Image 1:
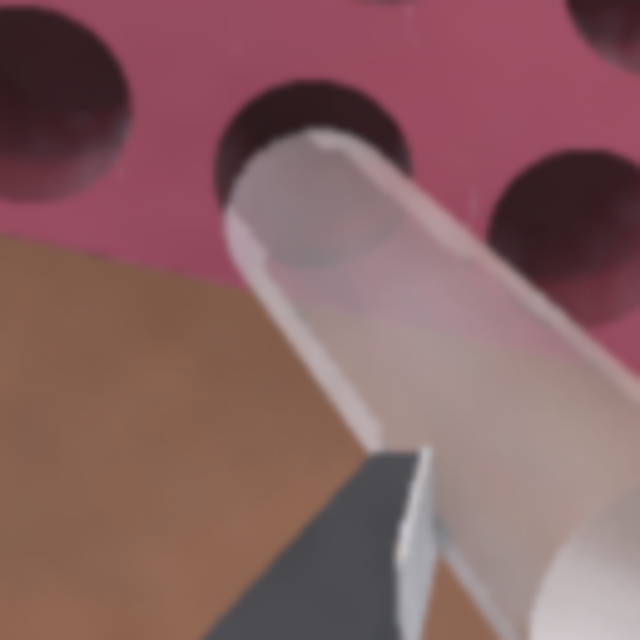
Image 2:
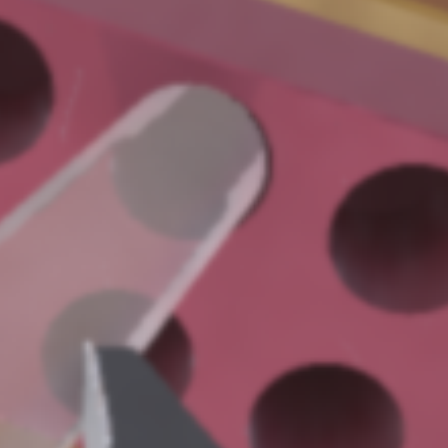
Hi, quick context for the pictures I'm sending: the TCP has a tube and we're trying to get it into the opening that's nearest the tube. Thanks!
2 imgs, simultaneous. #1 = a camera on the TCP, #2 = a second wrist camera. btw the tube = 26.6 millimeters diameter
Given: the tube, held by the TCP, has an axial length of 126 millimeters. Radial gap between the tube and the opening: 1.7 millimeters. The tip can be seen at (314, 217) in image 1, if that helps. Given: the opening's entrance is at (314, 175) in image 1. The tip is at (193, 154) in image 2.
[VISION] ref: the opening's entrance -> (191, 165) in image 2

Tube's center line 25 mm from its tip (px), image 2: (153, 196)
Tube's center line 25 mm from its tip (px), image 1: (359, 267)
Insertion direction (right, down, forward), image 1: [-0.16, -0.30, 0.94]
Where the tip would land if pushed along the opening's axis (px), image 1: (314, 203)
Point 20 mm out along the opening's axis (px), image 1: (313, 214)
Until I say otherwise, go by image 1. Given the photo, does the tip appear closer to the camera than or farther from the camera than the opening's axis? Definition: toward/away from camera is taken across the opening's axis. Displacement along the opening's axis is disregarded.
Farther
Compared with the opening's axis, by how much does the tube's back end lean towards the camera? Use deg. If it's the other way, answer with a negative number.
1.2
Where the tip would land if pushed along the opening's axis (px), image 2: (193, 143)
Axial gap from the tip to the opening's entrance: 7.2 mm
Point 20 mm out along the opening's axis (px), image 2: (190, 200)
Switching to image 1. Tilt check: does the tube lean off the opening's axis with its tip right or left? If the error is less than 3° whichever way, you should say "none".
Left
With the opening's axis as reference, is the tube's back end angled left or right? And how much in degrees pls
14.4° right
